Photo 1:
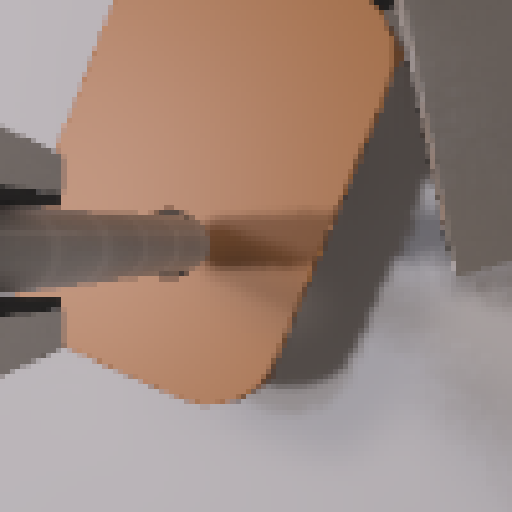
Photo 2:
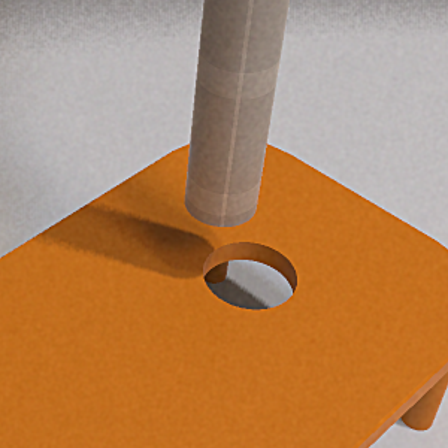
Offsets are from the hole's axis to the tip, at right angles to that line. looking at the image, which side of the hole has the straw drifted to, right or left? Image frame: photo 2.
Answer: left
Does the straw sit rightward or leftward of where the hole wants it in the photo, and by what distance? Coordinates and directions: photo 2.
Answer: Leftward, 5 mm
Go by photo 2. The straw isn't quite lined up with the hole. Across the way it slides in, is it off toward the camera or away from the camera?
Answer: away
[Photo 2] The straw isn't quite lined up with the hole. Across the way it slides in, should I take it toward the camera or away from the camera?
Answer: toward
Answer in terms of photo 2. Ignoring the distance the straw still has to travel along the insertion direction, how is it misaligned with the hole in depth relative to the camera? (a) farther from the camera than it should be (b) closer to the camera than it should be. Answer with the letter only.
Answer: a
